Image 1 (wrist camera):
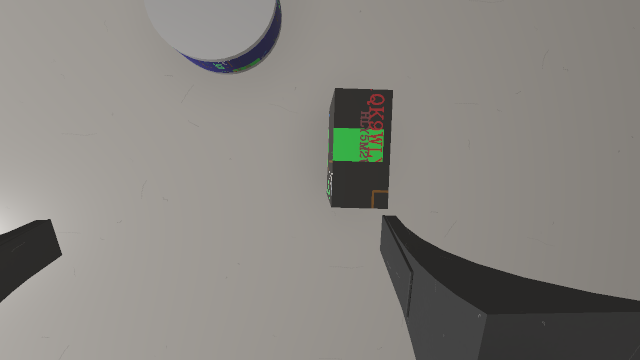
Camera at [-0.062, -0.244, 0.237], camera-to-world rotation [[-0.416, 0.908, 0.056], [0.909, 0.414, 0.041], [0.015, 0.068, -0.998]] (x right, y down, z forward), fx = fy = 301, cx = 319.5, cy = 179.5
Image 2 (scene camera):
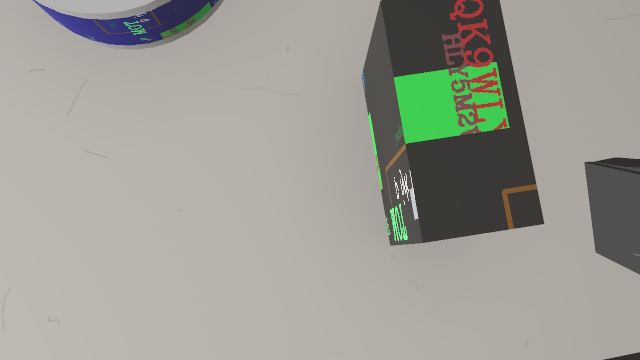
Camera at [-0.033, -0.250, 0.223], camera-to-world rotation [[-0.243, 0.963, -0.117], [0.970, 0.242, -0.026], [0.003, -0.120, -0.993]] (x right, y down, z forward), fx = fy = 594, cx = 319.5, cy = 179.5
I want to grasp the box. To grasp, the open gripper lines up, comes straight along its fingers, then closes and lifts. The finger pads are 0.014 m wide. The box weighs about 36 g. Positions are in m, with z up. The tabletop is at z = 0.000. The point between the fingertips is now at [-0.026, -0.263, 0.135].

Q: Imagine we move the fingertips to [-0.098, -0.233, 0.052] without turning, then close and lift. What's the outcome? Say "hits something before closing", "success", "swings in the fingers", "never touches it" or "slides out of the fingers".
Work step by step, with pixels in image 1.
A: Open fingertips: [264, 114] and [445, 112]
Their height above the table: 0.052 m
Way in: clear.
The fingers overlap it by 0.020 m from their tips.
Width at the pads: 0.031 m
Once gripped, the pads press on it head-on.
Weight: about 36 g
Center of mass: [353, 151]
The pads can hold that.
Answer: success

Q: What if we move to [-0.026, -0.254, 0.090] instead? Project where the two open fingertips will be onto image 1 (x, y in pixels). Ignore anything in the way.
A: [151, 220] and [376, 217]

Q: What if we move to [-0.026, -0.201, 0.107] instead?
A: [244, 278] and [493, 274]

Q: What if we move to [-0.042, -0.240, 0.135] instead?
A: [138, 221] and [460, 217]

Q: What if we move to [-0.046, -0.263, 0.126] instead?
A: [99, 180] and [398, 177]

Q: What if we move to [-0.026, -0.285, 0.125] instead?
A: [23, 206] and [322, 202]

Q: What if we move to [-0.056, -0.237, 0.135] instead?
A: [161, 187] and [485, 183]

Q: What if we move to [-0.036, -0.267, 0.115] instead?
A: [100, 196] and [372, 193]

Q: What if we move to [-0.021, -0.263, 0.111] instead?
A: [101, 232] and [364, 229]
